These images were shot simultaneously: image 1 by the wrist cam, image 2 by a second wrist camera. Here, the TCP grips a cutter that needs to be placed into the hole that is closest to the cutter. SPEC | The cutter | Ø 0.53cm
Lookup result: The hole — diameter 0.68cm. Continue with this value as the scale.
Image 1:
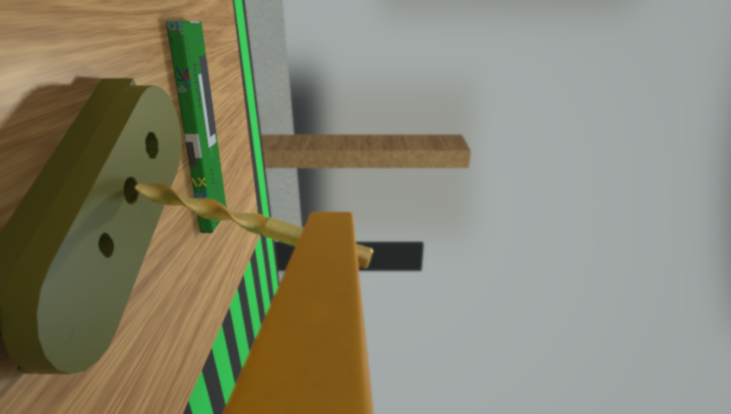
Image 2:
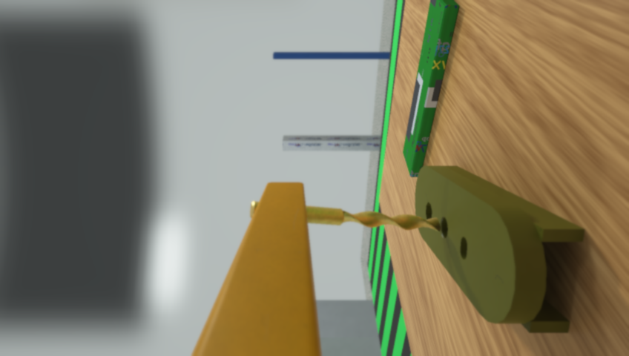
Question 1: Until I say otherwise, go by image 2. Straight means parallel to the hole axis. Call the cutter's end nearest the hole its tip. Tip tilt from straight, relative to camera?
17° away from the camera.
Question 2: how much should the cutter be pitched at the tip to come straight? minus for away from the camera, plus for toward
+17°
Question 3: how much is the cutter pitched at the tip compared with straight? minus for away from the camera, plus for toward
-17°
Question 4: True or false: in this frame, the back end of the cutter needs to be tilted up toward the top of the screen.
False
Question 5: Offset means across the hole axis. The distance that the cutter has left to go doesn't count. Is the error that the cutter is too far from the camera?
Yes
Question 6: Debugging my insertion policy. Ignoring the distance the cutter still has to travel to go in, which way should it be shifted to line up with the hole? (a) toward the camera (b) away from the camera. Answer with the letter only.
a
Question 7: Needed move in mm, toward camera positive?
1.4 mm
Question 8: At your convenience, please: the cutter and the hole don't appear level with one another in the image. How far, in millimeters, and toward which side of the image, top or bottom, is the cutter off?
Toward the top, 1.1 mm
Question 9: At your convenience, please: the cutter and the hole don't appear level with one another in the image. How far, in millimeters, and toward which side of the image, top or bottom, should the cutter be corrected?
Toward the bottom, 1.1 mm
